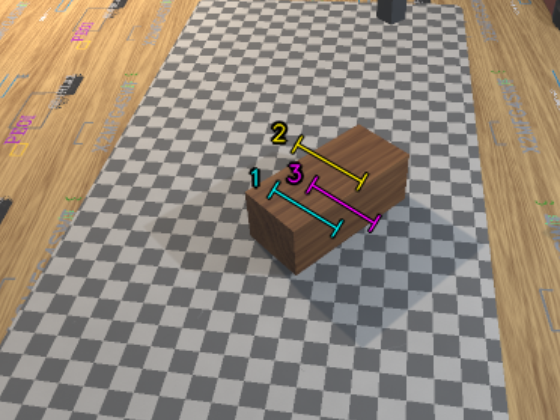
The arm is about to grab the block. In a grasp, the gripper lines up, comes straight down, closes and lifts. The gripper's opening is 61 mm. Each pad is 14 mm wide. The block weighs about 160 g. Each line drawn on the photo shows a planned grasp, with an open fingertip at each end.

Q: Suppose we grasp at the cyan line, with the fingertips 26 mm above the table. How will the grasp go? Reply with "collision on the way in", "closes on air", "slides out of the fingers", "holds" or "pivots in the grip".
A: holds
